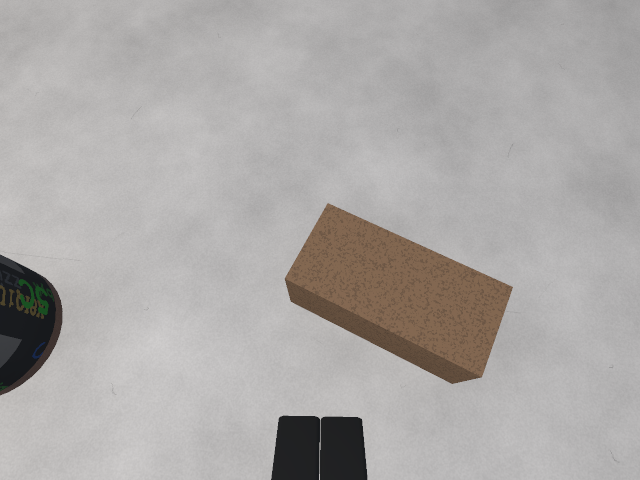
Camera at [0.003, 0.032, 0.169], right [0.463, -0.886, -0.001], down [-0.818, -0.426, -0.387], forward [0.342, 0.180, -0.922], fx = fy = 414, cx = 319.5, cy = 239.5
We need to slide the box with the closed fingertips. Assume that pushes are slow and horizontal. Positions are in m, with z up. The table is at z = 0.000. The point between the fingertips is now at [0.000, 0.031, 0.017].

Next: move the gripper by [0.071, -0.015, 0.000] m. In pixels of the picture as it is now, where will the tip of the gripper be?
[439, 266]

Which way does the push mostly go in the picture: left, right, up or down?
up

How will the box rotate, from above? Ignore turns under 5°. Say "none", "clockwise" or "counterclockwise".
counterclockwise

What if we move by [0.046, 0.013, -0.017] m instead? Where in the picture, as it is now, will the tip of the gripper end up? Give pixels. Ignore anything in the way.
[343, 299]

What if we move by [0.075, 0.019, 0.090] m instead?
[409, 30]

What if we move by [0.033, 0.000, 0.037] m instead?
[374, 312]
